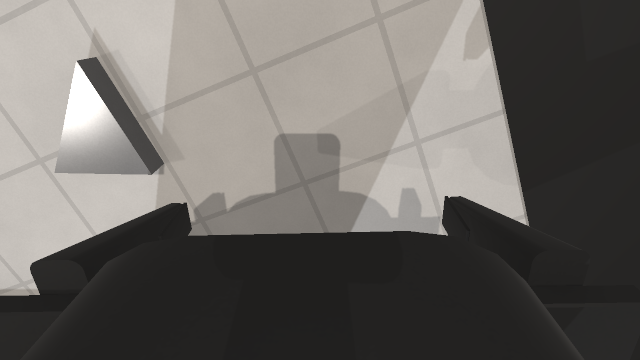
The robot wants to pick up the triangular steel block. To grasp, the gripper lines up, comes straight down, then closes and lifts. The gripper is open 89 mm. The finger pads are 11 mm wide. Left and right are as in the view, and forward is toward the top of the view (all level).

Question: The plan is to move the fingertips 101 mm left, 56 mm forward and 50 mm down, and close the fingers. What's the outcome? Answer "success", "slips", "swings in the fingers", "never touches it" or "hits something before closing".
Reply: never touches it

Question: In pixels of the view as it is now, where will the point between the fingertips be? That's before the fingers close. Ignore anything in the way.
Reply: (74, 34)

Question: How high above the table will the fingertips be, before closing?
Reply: 9 mm

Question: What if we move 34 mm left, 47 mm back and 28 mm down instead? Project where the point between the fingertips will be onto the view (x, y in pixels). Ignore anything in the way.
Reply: (245, 271)

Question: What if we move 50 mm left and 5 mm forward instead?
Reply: (171, 199)
